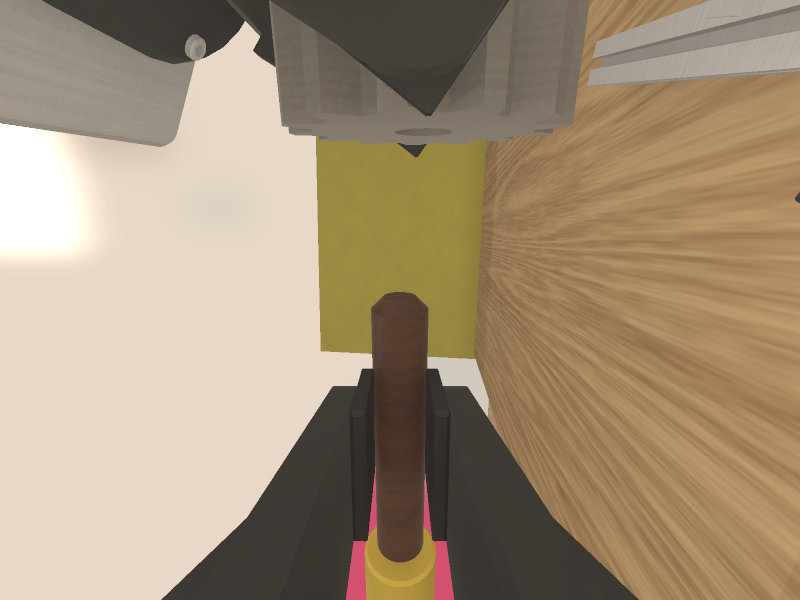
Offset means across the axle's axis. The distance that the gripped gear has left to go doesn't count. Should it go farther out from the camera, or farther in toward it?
Farther in toward the camera, 18.1 mm.

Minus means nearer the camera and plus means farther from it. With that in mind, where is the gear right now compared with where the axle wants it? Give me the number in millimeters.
+18.1 mm

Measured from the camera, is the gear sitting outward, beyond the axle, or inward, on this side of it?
Outward

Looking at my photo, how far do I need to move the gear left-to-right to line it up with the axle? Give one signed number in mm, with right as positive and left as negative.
-3.9 mm

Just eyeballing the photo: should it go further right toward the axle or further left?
It should go further left.

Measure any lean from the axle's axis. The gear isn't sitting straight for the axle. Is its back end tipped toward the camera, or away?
Toward
